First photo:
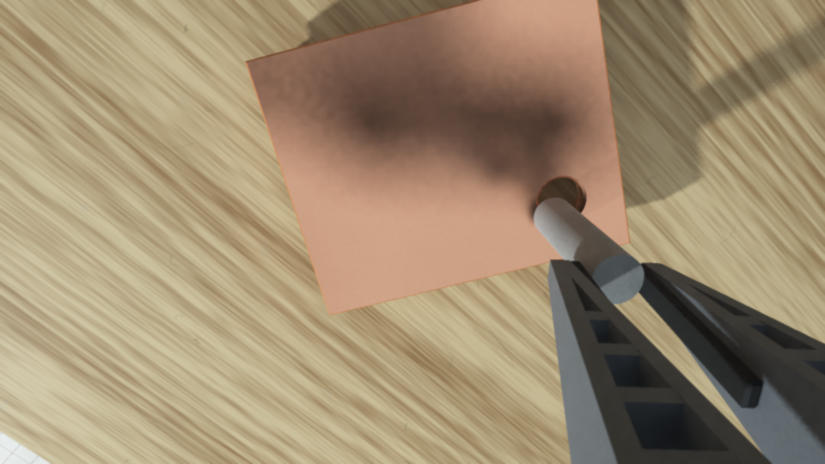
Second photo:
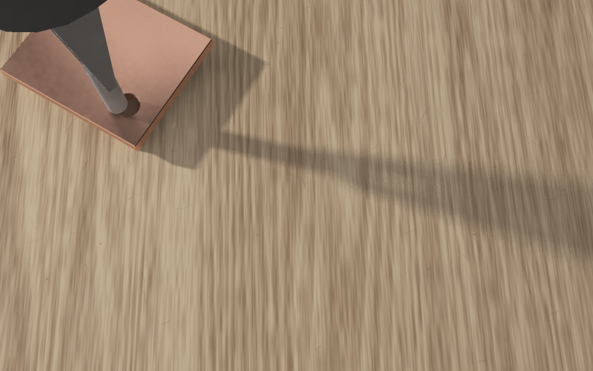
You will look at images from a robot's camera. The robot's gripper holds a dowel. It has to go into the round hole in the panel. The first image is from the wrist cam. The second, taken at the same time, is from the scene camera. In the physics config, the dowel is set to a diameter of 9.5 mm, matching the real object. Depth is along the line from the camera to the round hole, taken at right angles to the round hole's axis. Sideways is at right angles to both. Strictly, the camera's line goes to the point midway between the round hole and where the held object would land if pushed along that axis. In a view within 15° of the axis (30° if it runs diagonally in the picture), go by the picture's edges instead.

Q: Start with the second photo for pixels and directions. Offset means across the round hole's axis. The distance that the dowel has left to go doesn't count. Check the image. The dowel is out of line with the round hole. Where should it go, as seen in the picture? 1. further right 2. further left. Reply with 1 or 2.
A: 1
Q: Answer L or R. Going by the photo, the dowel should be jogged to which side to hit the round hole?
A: R
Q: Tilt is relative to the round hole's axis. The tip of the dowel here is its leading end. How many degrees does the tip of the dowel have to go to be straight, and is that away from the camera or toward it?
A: 2°, toward the camera
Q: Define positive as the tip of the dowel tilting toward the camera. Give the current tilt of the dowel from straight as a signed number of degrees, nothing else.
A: -2
